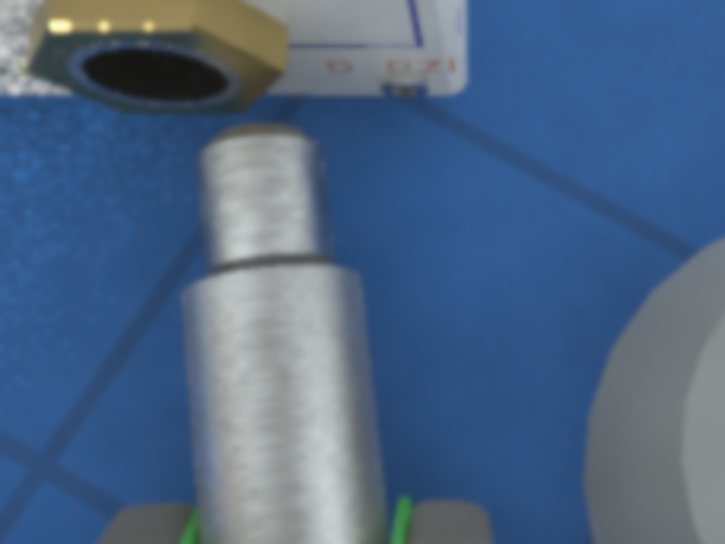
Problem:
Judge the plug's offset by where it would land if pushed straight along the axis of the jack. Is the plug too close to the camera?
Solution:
No.
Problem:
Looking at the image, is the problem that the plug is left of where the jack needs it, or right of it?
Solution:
It's right of it.
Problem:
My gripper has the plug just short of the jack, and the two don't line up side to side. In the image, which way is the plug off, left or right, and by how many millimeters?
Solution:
Right, 8.9 mm
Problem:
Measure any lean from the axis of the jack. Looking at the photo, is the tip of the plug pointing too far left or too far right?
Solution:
It's pointing too far left.
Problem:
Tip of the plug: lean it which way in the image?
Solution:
Right
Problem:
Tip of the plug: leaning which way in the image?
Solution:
Left
